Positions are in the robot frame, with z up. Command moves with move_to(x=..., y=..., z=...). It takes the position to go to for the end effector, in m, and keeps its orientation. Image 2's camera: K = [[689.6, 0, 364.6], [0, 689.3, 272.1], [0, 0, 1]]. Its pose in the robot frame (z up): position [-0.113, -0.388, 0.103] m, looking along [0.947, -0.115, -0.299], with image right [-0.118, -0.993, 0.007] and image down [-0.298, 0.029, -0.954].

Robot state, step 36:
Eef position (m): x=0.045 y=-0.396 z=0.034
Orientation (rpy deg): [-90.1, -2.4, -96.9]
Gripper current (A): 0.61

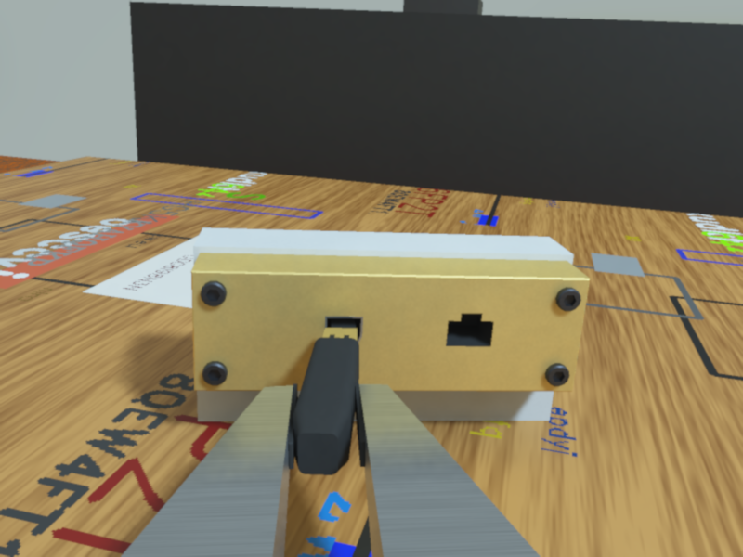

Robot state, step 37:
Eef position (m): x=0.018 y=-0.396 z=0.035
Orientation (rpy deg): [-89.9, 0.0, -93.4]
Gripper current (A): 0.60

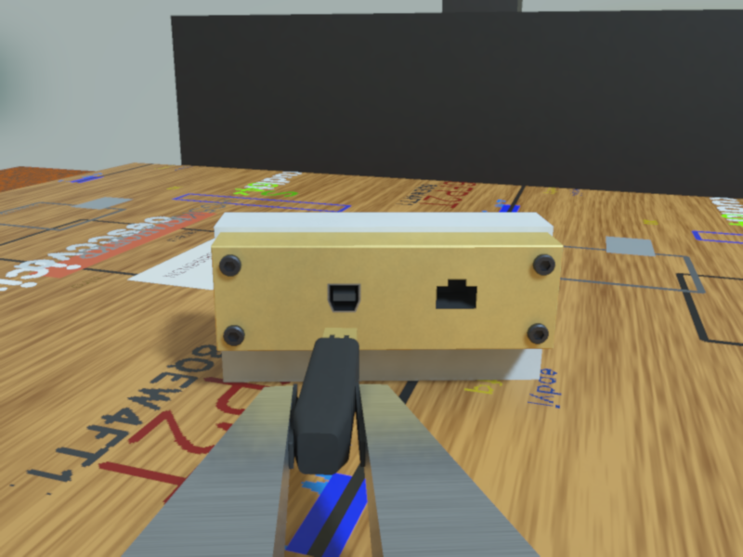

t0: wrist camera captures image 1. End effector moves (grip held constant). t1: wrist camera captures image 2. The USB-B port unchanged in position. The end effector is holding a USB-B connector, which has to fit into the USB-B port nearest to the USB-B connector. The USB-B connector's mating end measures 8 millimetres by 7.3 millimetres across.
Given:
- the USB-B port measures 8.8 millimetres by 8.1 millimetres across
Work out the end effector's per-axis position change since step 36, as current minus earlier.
x=-0.027 y=0.000 z=0.001
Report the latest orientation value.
[-89.9, 0.0, -93.4]
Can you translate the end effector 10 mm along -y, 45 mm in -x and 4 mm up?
move_to(x=-0.027, y=-0.406, z=0.039)
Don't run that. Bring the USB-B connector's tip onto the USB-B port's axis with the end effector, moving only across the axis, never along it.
move_to(x=0.018, y=-0.397, z=0.035)
